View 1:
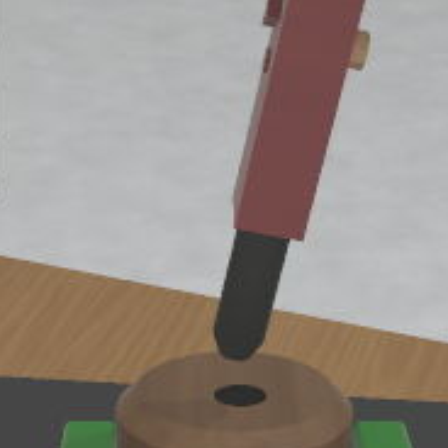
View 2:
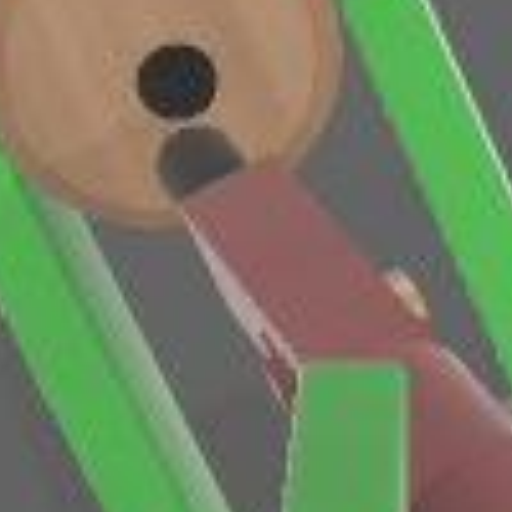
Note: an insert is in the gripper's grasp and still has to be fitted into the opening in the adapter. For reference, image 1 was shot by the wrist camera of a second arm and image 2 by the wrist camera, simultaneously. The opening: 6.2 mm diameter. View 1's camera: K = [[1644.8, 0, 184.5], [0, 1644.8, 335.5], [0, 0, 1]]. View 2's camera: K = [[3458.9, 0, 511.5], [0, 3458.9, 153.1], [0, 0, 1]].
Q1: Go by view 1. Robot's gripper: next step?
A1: Swing the insert's tail end 12° left and 4° farther from the camera, pivoting on its leading end. Shift the insert 0.8 mm right and 3.2 mm farther from the camera. Then push it straight in.

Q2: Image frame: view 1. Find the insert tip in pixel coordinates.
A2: (234, 353)

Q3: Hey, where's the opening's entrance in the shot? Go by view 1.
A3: (240, 395)

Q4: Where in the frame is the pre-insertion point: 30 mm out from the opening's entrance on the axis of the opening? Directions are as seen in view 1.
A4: (243, 144)

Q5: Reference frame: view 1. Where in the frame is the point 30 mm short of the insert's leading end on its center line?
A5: (295, 104)

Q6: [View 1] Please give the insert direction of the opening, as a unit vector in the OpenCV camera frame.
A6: [0.00, 0.93, 0.38]

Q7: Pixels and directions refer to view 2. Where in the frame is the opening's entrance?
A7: (177, 82)

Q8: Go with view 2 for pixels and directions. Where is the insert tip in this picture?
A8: (187, 152)

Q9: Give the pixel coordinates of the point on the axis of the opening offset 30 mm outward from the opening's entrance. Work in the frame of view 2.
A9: (196, 226)

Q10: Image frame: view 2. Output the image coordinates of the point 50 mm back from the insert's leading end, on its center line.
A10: (400, 415)

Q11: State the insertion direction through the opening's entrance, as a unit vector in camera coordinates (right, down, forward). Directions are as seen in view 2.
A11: [-0.13, -0.34, 0.93]

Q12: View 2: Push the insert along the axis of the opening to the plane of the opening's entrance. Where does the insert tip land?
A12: (183, 122)

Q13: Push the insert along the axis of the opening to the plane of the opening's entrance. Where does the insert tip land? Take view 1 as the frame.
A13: (233, 406)
